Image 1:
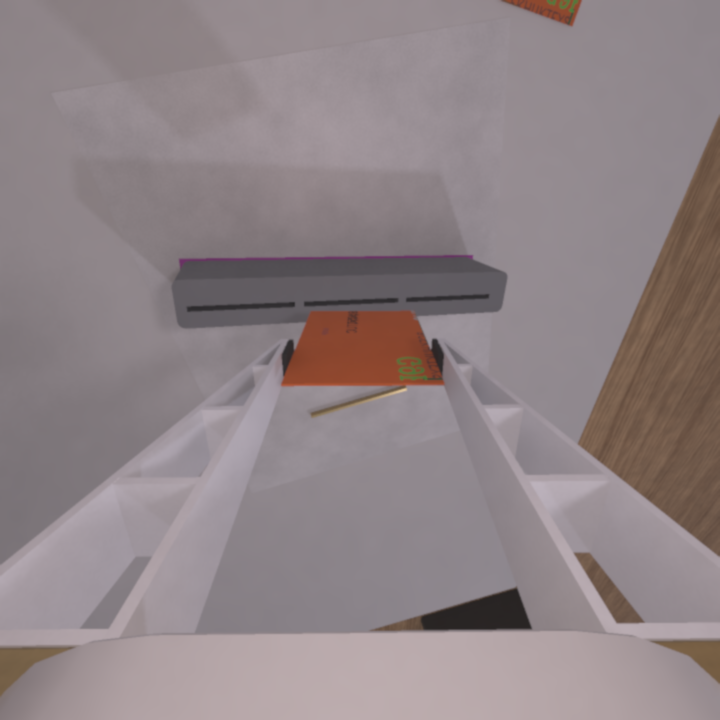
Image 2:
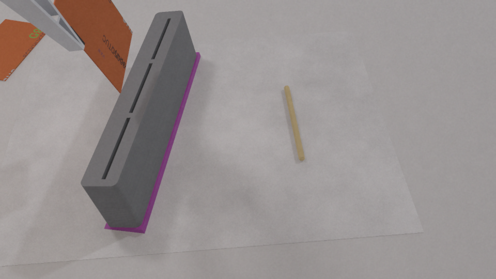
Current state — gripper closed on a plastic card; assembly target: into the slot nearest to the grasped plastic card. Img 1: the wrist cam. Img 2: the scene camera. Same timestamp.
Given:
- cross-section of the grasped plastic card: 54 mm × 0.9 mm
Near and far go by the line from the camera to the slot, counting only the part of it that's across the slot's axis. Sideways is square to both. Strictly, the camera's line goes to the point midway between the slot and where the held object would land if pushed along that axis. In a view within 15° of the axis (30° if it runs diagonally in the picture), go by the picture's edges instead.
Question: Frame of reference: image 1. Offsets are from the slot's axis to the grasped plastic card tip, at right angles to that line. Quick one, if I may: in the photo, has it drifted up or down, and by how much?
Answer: Up, 2.4 mm
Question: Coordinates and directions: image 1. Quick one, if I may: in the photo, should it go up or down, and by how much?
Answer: Down, 2.4 mm
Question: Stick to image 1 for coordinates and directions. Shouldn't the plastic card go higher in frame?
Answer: No
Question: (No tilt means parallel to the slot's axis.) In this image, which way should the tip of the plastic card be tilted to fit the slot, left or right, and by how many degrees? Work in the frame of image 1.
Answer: Left, 15 degrees
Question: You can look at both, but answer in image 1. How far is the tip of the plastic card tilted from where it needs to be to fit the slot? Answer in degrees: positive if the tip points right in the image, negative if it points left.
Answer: +15°
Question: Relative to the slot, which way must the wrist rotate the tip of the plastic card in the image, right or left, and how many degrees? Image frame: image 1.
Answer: Left, 15 degrees
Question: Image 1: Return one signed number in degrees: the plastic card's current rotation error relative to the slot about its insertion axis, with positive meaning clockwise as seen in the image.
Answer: -2
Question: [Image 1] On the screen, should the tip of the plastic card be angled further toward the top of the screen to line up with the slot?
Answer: Yes
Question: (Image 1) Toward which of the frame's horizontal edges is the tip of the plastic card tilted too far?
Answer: Toward the bottom edge
